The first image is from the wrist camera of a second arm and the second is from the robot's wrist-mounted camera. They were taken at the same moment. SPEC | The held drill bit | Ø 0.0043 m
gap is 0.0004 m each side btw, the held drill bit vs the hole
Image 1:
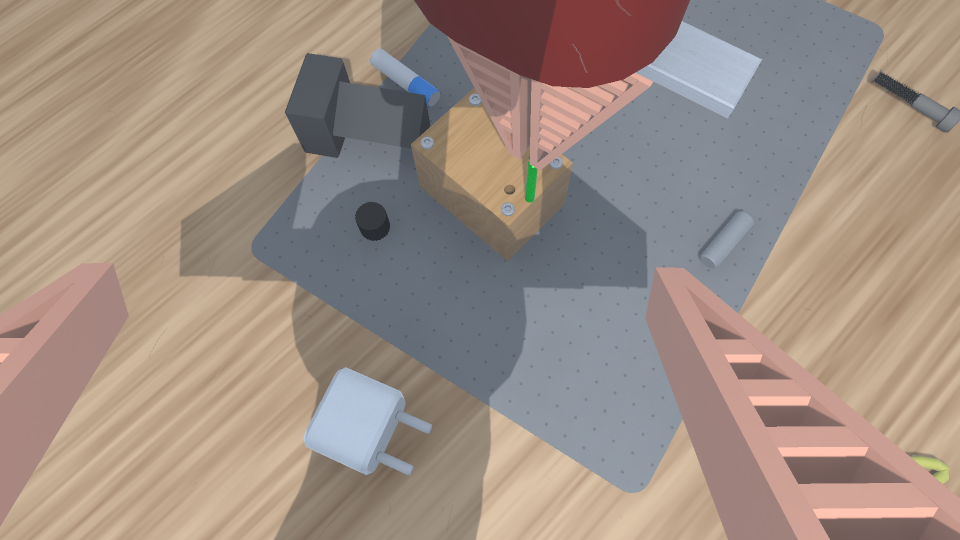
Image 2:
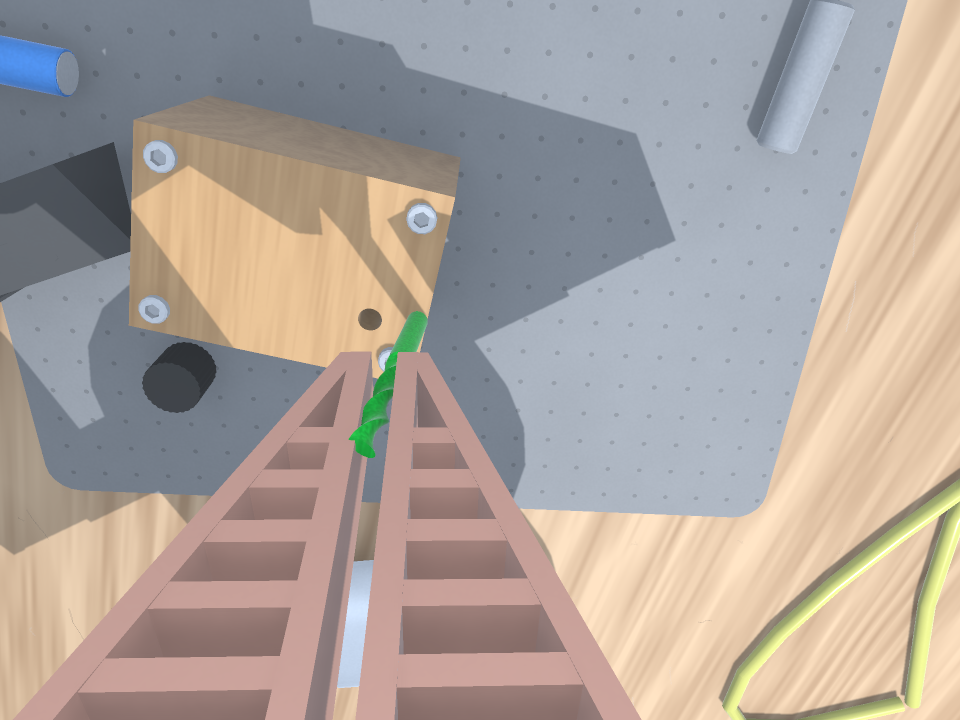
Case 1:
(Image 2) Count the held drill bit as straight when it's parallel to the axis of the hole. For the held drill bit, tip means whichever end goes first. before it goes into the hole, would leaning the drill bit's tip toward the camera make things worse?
no

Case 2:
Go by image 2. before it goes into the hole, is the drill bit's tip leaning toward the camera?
no

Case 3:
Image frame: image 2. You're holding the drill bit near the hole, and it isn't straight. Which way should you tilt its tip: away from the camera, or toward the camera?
toward

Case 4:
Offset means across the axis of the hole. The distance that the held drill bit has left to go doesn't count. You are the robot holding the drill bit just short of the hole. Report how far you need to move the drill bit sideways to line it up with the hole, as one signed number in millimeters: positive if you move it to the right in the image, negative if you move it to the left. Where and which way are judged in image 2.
-10 mm

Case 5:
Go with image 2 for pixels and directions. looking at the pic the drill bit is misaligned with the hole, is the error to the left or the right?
to the right

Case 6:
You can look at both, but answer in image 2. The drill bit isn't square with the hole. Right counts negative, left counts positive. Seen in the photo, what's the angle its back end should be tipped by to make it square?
-4°

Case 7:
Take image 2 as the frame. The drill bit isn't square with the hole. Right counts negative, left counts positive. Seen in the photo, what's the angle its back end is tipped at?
4°
